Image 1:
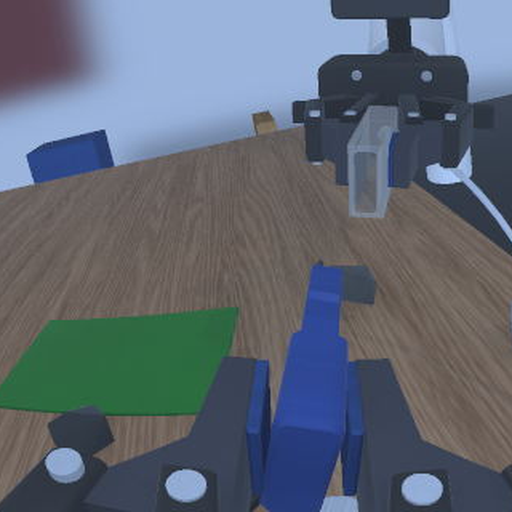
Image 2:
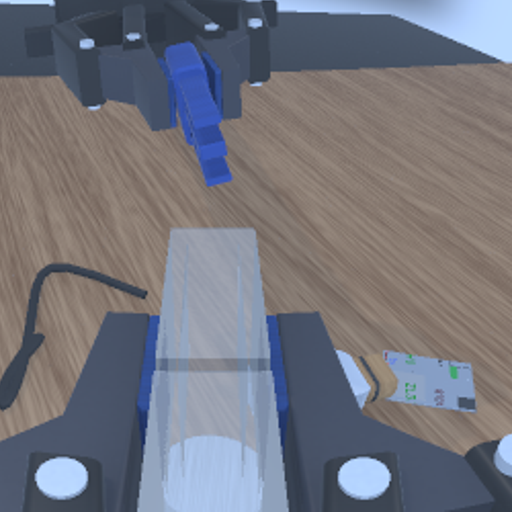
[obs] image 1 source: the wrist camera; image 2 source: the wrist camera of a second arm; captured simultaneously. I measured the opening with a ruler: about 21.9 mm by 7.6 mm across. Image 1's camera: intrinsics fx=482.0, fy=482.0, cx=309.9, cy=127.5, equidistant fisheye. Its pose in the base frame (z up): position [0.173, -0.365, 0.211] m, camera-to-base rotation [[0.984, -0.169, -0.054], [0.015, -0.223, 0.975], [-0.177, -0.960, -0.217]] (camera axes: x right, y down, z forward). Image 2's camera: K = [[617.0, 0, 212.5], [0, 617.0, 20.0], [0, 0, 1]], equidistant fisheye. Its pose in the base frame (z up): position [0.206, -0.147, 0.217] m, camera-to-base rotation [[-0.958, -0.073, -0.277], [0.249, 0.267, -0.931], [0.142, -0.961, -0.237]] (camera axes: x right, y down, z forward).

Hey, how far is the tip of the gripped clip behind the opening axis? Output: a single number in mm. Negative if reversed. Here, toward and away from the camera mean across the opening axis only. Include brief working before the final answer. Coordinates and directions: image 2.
Image 2: tip at (213, 152), opening at (212, 299)
Image 1: tip at (320, 302), opening at (365, 183)
Let g be the gap along the axis, d the offset away from image 2's camera, and s the offset to the right in image 2
s ≈ 0.1 mm
In image 2 it looks 35.5 mm out along the axis: 0.61 g - 0.8 d = 35.5
In image 1 it looks 28.3 mm out along the axis: 0.43 g + 0.85 d + 0.3 s = 28.3
Solving: g = 61.2 mm, d = 2.3 mm
Answer: +2.3
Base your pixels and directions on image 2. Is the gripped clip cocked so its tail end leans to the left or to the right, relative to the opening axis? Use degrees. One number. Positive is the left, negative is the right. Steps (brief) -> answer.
Tip at (213, 152)
30 mm back along its center line: (194, 102)
If it were straight, that would be at (213, 110)
The difference has a component of 19.0 px to the left
At about 3.5 px/mm, that's 19.0 / 3.5 = 5.4 mm
Its tail end leans asin(5.4 / 30) = 10° that way, so its tip points to the right
Answer: +10
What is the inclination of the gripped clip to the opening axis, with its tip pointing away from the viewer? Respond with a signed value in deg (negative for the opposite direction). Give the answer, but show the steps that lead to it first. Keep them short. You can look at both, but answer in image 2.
Tip at (213, 152)
30 mm back along its center line: (194, 102)
If it were straight, that would be at (213, 110)
The difference has a component of 8.6 px toward the viewer
At about 3.29 px/mm, that's 8.6 / 3.29 = 2.6 mm
Its tail end leans asin(2.6 / 30) = 5° that way, so its tip points away from the viewer
Answer: +5
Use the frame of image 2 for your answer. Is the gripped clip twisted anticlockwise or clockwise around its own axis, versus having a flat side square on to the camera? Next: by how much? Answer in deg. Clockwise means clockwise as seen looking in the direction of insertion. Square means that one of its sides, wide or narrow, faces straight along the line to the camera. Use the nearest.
Anticlockwise, 8 deg
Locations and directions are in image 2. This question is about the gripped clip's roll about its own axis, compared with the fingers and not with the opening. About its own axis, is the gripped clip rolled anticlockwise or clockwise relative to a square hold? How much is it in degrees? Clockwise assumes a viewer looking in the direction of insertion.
Clockwise, 7 deg
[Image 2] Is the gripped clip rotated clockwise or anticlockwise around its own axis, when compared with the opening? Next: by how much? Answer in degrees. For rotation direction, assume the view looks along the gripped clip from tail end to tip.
Clockwise, 10 deg
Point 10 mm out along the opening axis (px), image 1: (360, 196)
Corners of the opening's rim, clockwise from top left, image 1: (353, 151), (376, 152), (377, 213), (354, 212)
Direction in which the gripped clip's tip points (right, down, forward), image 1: [0.08, -0.22, 0.97]
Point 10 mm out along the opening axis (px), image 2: (212, 263)
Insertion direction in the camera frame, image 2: [0.00, 0.20, -0.98]
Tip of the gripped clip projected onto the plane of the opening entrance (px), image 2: (213, 309)
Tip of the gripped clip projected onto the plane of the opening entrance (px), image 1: (365, 188)
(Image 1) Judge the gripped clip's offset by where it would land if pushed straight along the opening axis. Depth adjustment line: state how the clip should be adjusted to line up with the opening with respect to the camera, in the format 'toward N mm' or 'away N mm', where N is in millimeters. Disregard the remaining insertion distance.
toward 1.9 mm
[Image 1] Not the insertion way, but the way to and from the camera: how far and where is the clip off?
1.9 mm too far from the camera
